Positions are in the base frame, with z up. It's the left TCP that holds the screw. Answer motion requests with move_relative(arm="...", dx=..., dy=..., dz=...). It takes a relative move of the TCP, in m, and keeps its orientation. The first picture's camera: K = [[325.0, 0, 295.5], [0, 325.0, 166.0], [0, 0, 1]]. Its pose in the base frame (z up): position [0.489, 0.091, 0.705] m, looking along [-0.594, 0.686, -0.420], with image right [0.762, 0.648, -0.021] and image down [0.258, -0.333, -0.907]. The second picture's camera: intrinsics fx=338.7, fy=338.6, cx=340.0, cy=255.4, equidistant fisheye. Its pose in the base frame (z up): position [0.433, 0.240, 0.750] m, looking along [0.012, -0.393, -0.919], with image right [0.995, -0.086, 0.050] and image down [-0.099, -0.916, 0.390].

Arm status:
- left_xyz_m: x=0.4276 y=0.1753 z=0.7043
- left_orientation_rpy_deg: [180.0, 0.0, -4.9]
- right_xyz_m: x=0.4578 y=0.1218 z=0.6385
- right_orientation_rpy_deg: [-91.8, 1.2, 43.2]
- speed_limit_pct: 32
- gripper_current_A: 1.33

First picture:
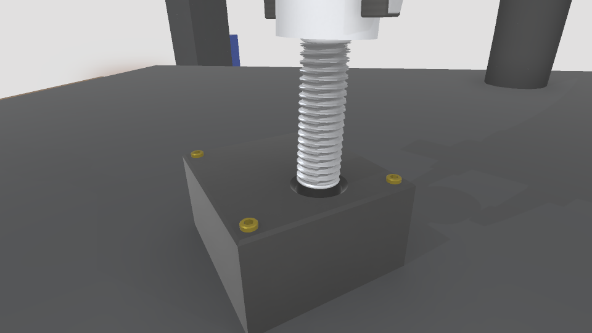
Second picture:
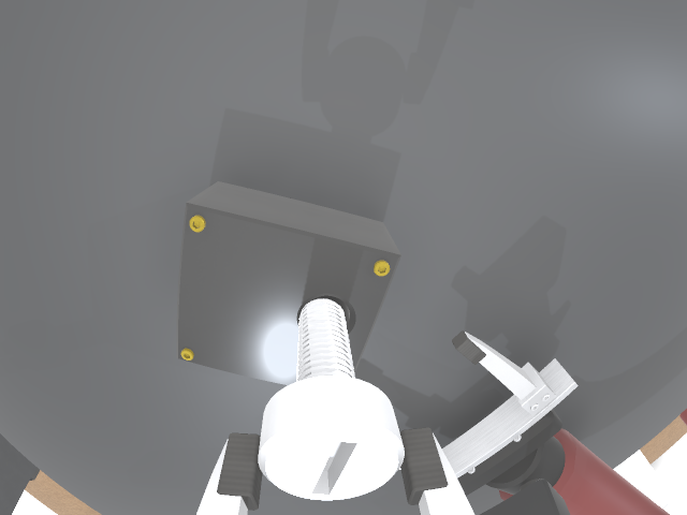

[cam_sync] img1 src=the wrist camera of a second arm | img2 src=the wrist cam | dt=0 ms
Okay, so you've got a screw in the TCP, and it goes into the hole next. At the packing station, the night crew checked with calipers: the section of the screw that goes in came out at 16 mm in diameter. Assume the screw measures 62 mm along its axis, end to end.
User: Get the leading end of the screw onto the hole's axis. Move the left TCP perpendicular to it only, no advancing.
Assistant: move_relative(arm="left", dx=0.0014, dy=-0.0013, dz=0.0000)

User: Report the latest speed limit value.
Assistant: 32%
